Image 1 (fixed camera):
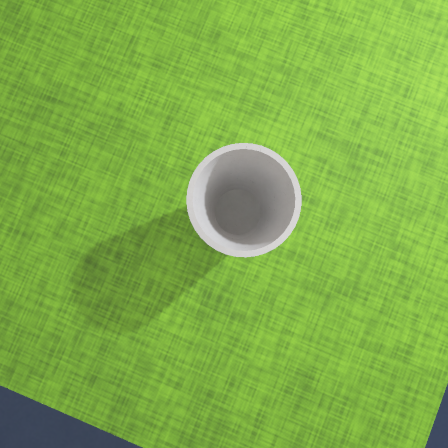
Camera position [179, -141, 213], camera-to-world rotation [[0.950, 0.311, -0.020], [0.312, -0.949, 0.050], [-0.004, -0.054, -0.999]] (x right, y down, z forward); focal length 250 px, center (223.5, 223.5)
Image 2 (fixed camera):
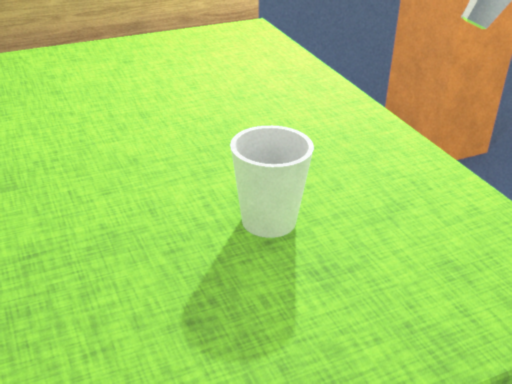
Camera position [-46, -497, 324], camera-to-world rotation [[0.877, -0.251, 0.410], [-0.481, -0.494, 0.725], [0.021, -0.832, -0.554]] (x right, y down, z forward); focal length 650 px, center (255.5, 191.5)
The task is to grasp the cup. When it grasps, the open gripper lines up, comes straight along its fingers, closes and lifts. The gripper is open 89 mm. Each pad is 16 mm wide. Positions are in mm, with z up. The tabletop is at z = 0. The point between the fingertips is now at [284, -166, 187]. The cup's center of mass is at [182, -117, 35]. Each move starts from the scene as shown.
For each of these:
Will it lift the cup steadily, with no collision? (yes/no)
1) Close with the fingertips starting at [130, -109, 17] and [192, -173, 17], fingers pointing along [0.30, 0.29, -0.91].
no
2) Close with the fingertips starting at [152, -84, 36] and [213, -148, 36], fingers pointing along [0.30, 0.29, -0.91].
yes
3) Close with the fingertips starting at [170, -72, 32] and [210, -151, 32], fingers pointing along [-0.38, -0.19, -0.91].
yes
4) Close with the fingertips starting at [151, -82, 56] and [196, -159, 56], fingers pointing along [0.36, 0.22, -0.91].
yes
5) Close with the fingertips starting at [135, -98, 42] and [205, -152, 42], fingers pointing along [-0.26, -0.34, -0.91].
yes
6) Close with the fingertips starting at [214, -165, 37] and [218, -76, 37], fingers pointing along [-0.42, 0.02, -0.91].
no
